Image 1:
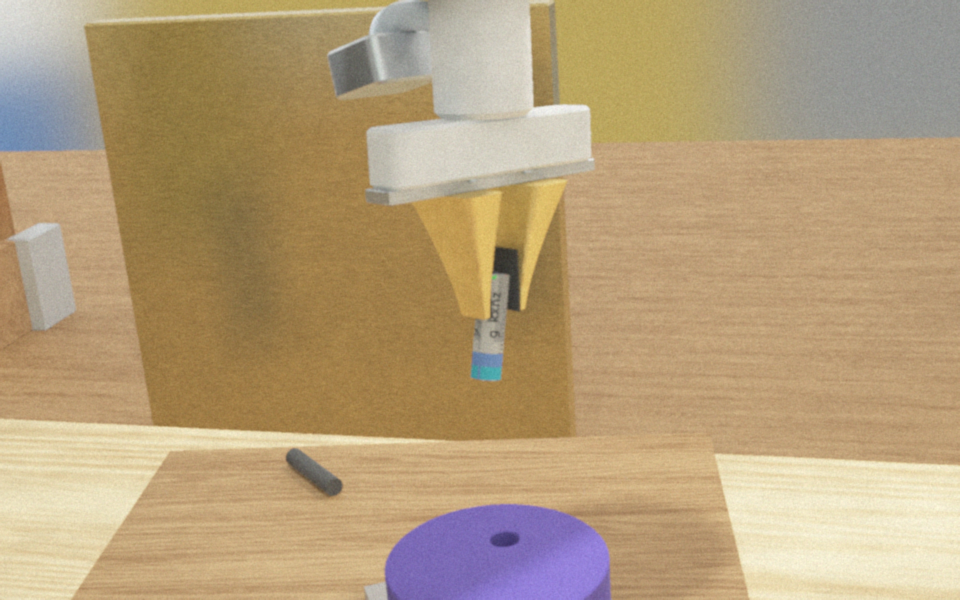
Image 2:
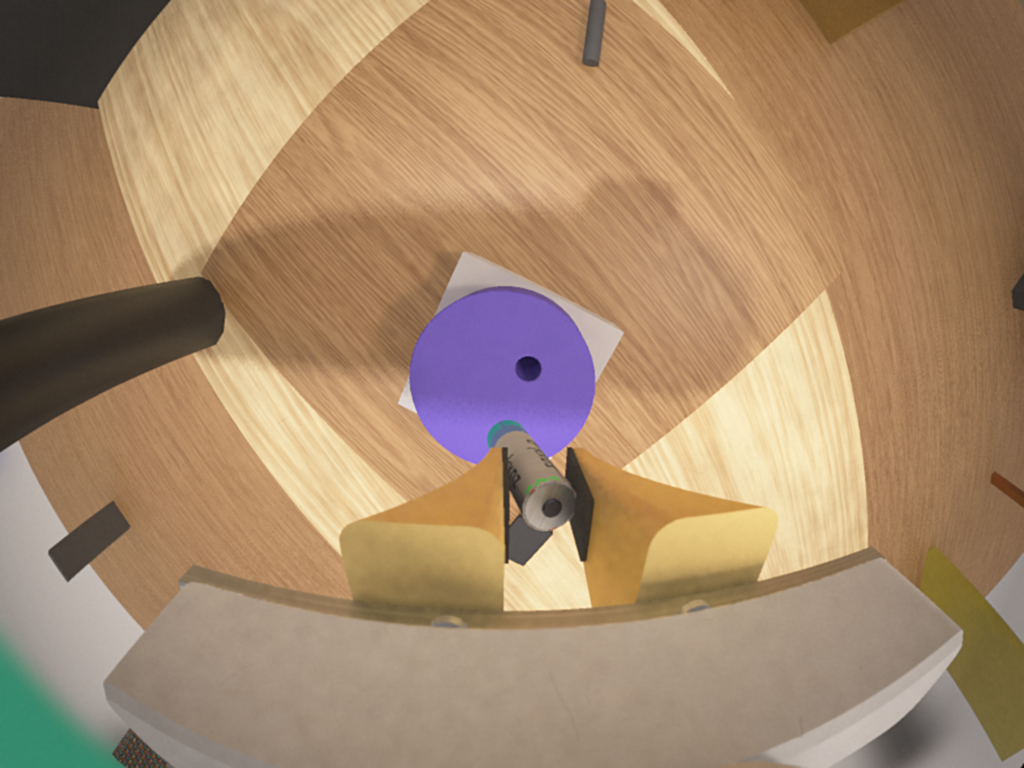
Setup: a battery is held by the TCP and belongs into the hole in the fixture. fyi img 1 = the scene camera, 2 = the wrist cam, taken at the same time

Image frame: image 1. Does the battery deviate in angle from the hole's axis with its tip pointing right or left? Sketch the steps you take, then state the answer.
Tip at (485, 378)
50 mm back along its center line: (494, 273)
If it were straight, that would be at (478, 278)
The difference has a component of 16.6 px right
At about 2.15 px/mm, that's 16.6 / 2.15 = 7.7 mm
Its tail end leans asin(7.7 / 50) = 9° that way, so its tip points left
Answer: Left

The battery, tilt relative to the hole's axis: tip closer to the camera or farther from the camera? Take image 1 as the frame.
Closer
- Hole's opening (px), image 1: (504, 538)
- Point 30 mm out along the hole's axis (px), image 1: (500, 485)
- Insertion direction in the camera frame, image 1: [0.07, 0.94, 0.33]
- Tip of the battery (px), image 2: (506, 438)
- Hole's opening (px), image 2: (528, 369)
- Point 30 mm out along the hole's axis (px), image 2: (526, 385)
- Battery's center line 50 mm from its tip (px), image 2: (551, 507)
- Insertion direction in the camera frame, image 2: [0.08, -0.29, 0.95]
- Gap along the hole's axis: 88.5 mm
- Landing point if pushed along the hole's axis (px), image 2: (519, 369)
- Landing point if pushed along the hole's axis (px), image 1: (497, 542)
